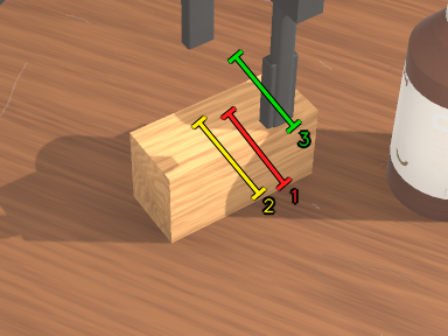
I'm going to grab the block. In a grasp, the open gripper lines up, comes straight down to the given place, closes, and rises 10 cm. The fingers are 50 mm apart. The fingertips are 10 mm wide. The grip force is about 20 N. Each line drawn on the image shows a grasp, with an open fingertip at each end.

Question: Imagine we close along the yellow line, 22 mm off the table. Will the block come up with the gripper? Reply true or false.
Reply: true
